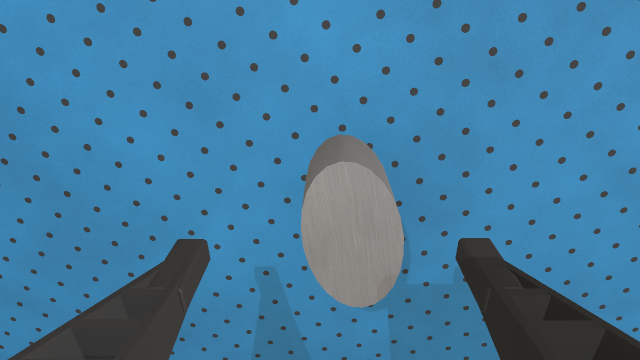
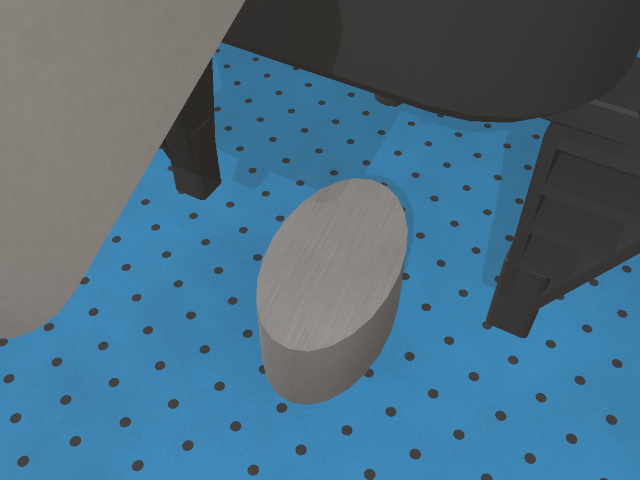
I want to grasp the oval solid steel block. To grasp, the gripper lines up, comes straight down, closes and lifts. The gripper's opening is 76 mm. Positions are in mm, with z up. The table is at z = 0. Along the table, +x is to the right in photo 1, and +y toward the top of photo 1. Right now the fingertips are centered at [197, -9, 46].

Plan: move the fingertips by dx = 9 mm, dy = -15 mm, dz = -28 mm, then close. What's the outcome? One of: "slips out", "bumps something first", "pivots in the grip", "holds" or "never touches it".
holds
